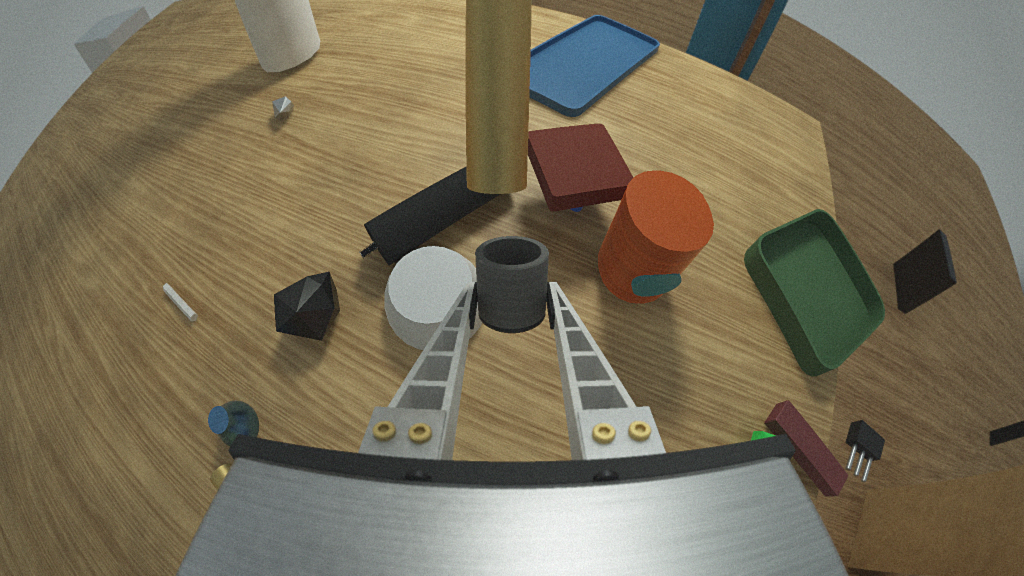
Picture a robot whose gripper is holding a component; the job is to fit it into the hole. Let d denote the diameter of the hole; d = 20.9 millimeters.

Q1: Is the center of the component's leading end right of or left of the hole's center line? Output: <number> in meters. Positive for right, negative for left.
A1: -0.005

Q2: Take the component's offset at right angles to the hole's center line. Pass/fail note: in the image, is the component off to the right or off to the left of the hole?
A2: Off to the left

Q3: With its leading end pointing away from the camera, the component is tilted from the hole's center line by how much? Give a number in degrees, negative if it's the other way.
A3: -2

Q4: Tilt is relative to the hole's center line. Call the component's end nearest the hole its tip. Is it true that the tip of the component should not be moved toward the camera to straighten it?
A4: Yes

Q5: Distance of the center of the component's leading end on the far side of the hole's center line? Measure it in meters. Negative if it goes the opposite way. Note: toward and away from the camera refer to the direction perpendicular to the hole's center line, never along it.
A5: 0.003

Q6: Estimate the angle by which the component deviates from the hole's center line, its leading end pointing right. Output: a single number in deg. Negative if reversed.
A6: -1

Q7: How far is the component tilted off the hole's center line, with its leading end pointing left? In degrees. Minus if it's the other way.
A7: 1

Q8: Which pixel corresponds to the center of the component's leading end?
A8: (496, 185)

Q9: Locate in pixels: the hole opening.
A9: (512, 250)

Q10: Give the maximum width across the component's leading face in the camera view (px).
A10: 60

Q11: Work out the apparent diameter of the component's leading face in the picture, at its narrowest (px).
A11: 16

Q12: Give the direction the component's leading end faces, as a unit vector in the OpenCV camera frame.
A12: [-0.02, 0.86, 0.50]

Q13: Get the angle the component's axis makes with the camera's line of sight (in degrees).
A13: 75

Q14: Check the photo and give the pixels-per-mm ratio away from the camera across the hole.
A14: 1.3

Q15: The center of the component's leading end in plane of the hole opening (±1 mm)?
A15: no

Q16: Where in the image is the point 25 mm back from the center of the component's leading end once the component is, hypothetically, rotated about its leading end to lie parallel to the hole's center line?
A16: (495, 111)

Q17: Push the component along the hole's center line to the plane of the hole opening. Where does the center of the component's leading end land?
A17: (497, 246)
